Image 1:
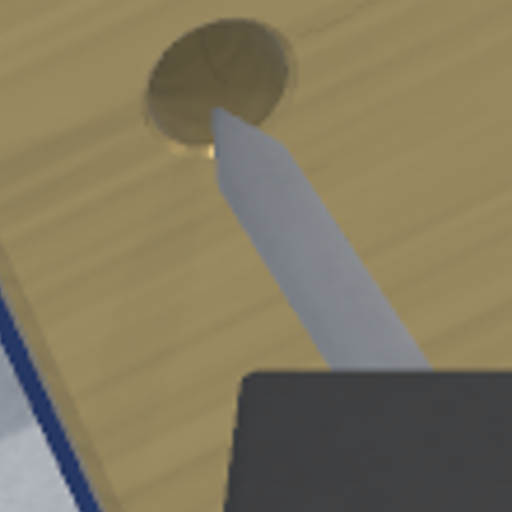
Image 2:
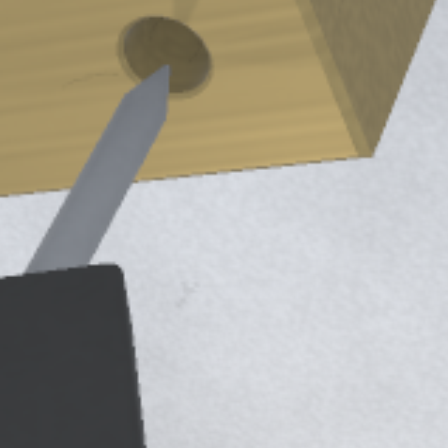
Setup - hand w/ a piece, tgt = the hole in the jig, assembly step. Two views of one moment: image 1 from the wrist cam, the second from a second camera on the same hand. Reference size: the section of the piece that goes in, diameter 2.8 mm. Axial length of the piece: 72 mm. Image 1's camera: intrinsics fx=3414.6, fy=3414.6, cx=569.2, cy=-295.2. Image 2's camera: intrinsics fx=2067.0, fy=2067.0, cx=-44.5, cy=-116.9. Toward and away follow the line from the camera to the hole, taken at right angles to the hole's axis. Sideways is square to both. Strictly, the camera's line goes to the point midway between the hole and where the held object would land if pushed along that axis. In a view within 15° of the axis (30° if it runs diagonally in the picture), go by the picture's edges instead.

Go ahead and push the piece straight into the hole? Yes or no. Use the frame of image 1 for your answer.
Yes. It's lined up and straight, so slide it straight in.
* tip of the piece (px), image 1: [216, 112]
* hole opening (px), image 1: [220, 88]
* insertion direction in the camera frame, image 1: [-0.40, -0.43, 0.81]
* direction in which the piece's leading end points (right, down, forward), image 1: [-0.41, -0.41, 0.82]
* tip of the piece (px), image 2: [166, 67]
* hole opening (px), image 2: [164, 58]
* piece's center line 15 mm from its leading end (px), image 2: [78, 227]
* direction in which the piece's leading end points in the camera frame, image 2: [0.40, -0.51, 0.76]
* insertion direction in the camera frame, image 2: [0.40, -0.49, 0.78]
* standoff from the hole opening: 1.1 mm
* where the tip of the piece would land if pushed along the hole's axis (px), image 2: [172, 56]
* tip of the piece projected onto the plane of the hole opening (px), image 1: [206, 96]

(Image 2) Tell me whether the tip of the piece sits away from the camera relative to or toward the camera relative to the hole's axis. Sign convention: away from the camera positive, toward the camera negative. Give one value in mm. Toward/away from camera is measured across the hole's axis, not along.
-0.4

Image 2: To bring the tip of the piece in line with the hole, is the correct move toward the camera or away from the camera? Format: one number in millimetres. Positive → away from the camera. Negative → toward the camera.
0.4
